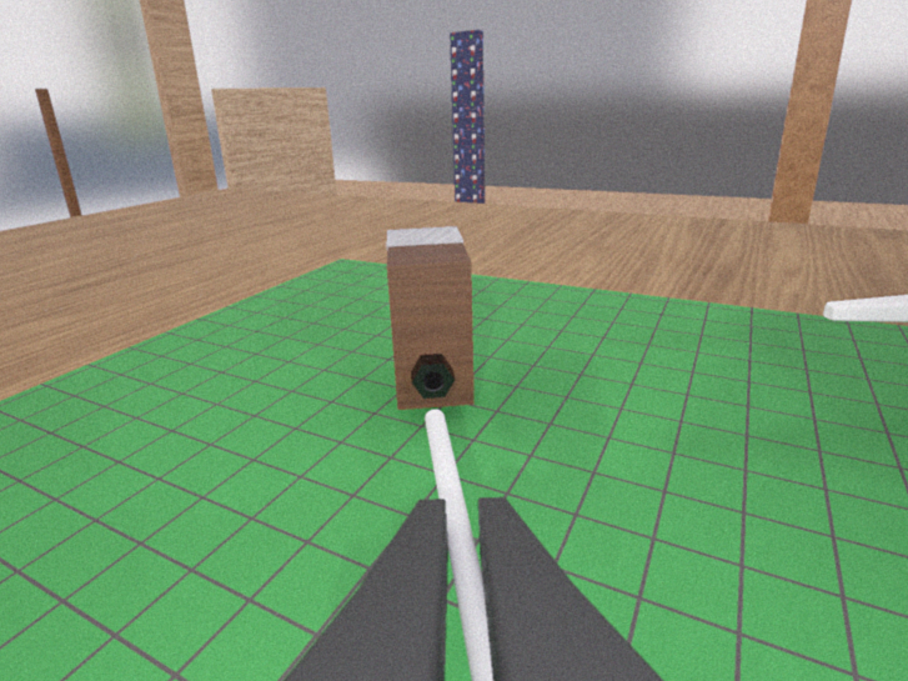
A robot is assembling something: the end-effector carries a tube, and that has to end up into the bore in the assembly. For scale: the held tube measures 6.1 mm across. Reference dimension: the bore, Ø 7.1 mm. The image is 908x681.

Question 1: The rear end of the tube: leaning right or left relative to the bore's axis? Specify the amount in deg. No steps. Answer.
right, 3°

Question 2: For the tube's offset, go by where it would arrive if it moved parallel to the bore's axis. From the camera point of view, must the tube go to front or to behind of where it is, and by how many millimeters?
To front, 2 mm

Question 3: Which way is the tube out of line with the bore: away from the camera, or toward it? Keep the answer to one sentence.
It is out of line away from the camera.
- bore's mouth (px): [433, 381]
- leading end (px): [434, 418]
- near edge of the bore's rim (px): [432, 372]
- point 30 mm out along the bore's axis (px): [439, 428]
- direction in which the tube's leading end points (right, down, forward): [-0.12, -0.34, 0.93]
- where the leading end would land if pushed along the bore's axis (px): [430, 386]
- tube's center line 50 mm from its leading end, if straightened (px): [448, 532]
